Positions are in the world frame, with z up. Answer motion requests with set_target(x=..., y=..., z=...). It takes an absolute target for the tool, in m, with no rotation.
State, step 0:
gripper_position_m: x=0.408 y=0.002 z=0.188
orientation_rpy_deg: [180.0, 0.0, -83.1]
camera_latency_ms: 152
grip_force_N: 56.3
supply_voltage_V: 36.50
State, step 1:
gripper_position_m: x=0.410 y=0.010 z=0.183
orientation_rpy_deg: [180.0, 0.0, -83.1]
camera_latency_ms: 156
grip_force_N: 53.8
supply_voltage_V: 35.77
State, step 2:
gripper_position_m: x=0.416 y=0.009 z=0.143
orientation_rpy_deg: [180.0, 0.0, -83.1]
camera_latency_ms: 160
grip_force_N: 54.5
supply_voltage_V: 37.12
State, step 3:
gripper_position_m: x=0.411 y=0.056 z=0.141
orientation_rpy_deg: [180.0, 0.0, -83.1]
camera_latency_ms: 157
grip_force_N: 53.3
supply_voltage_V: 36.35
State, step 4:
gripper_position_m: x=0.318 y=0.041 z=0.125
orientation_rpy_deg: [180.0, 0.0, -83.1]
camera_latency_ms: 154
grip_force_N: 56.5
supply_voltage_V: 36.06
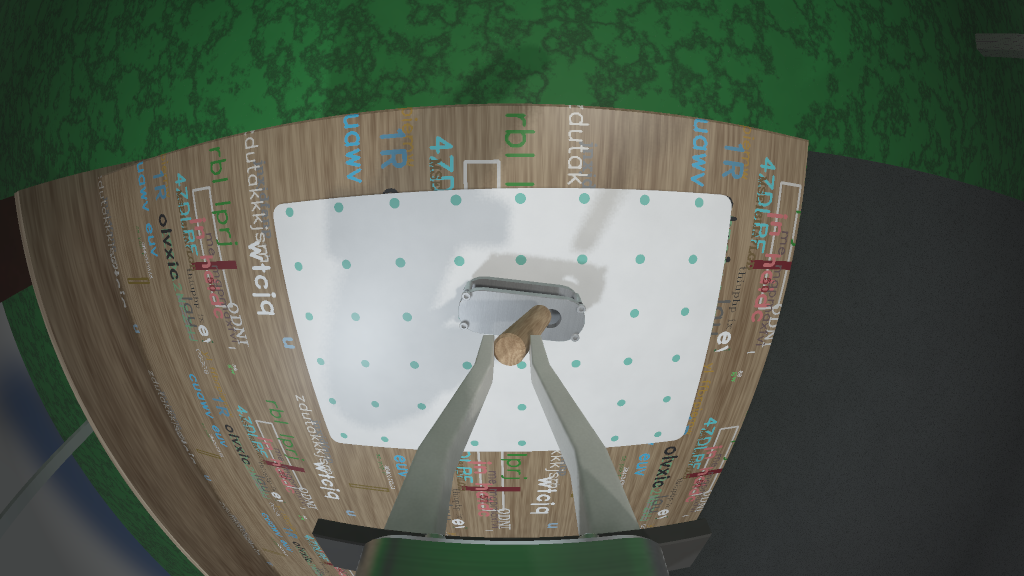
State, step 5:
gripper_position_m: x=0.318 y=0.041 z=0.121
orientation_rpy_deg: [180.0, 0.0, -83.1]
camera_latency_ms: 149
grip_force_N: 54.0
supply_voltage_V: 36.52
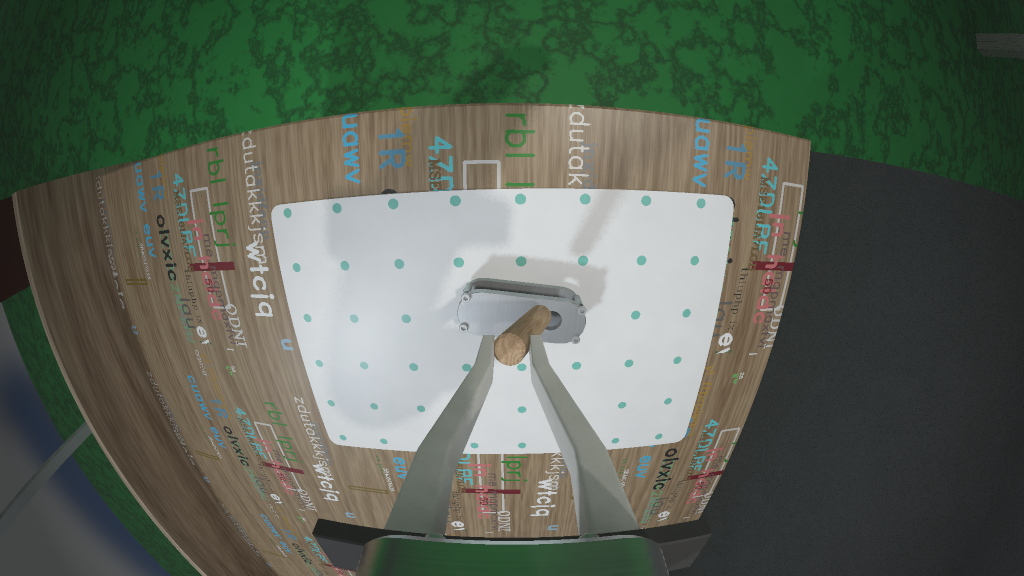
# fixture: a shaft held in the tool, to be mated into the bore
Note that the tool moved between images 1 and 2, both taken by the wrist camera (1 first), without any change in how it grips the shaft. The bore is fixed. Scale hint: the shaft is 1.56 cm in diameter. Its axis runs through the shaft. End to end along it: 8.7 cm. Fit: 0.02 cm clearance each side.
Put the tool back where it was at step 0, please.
set_target(x=0.408, y=0.002, z=0.188)

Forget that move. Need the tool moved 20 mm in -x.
set_target(x=0.298, y=0.041, z=0.121)
